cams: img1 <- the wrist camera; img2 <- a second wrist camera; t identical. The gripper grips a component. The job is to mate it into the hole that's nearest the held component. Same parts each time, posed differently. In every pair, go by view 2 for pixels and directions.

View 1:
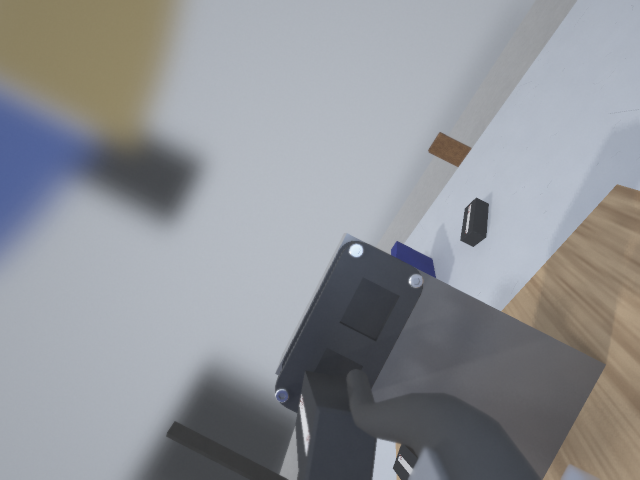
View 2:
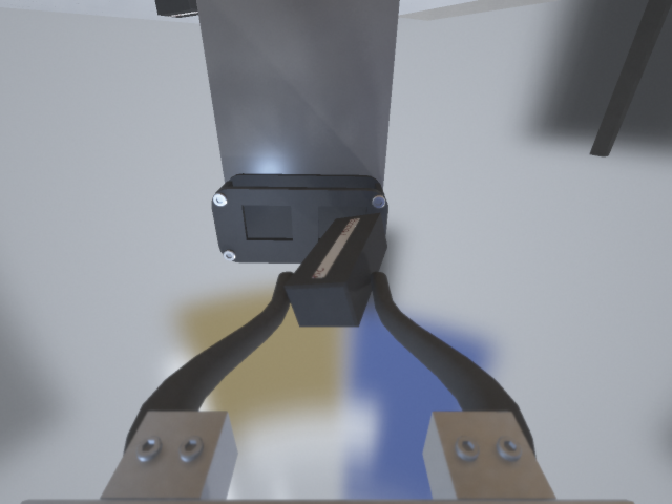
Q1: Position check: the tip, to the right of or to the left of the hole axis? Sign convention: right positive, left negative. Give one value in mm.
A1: 10
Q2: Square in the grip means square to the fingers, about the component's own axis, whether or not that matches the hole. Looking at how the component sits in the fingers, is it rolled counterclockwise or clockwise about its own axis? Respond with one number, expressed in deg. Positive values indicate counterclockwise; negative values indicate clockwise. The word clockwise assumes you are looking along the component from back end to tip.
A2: 15

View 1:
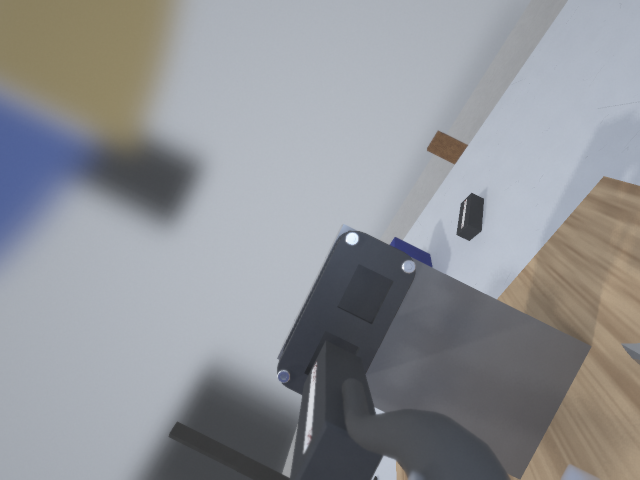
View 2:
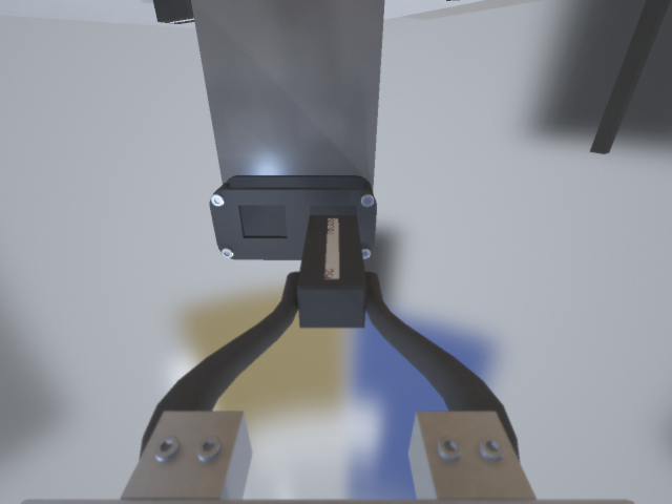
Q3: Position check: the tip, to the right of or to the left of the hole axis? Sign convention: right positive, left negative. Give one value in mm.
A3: 0
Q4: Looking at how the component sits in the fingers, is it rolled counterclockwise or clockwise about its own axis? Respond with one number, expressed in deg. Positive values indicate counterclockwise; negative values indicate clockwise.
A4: 0
